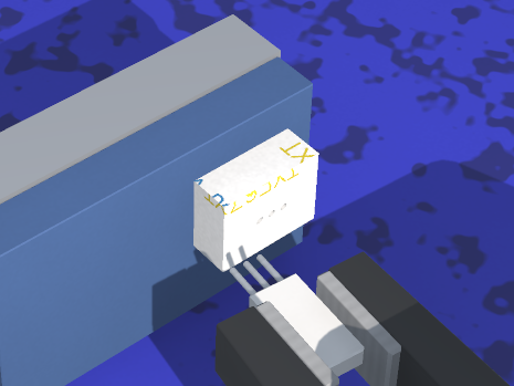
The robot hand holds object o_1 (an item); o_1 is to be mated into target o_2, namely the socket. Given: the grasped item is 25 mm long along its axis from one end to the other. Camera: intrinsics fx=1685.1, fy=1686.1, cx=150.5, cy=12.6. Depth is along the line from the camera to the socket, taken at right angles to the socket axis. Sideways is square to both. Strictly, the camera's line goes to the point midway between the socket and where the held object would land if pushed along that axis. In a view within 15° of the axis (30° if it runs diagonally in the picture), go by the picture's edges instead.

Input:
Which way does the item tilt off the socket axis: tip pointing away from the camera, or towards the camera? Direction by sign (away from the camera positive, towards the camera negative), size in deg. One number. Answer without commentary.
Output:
3
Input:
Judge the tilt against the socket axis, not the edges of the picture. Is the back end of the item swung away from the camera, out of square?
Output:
No
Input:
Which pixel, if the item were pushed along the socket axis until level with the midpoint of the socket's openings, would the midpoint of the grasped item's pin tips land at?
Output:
(219, 239)
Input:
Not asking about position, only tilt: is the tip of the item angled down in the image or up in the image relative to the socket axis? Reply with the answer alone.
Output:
Up
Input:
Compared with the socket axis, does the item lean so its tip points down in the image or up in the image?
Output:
Up
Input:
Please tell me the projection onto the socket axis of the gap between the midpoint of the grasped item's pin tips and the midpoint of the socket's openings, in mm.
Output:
6.5 mm
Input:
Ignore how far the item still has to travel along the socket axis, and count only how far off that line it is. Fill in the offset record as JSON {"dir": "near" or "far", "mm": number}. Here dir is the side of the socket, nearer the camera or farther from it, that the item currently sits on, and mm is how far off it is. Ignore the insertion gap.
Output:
{"dir": "near", "mm": 7.3}
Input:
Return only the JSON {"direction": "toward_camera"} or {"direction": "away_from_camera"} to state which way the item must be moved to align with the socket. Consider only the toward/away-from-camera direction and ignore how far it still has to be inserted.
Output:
{"direction": "away_from_camera"}
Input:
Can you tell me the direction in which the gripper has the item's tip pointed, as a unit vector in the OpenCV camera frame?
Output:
[-0.53, -0.53, 0.66]
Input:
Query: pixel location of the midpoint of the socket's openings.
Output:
(272, 214)
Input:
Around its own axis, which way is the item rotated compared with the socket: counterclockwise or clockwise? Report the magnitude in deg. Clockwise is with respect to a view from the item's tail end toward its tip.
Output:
0°
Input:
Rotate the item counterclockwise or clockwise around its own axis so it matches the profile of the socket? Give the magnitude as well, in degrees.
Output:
0°
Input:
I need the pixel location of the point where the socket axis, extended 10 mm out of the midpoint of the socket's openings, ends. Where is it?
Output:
(313, 249)
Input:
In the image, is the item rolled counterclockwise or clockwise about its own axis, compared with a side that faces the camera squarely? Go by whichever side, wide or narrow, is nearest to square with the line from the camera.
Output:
Clockwise
